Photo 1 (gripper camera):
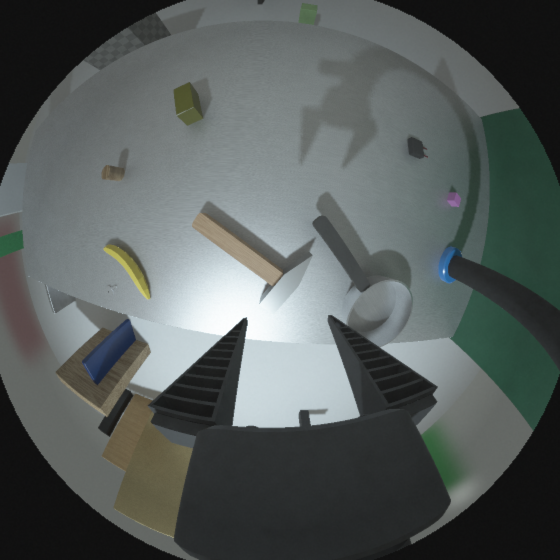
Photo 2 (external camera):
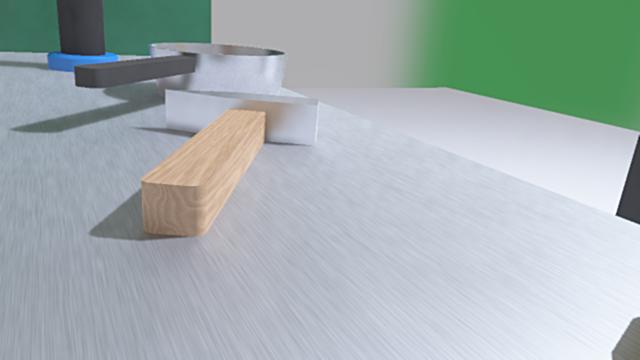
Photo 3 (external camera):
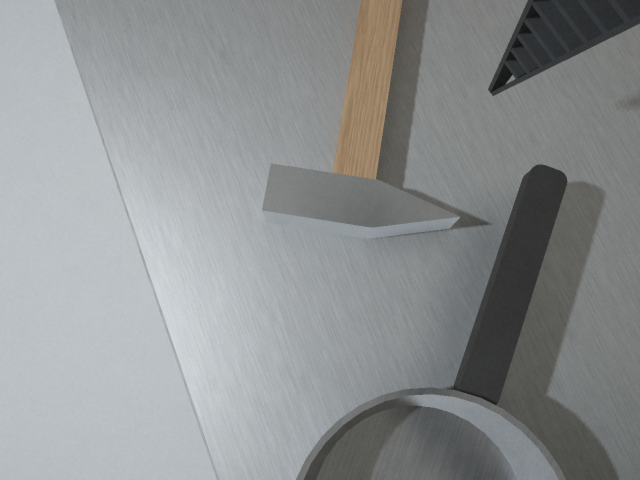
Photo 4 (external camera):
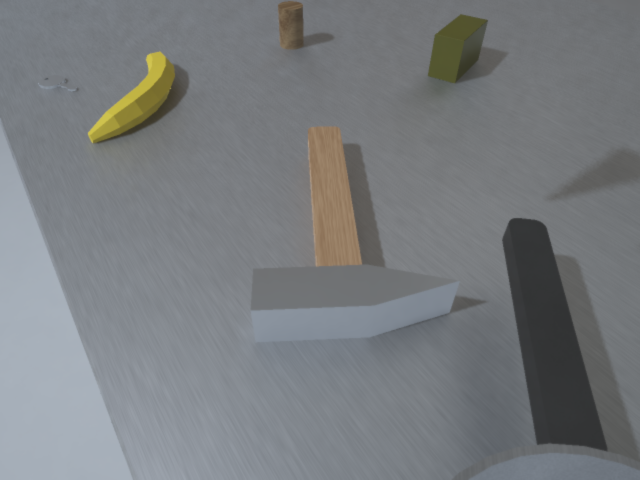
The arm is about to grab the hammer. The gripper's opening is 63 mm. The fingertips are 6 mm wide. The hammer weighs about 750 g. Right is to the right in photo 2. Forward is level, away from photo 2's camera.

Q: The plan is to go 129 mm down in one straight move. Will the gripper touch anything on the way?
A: No
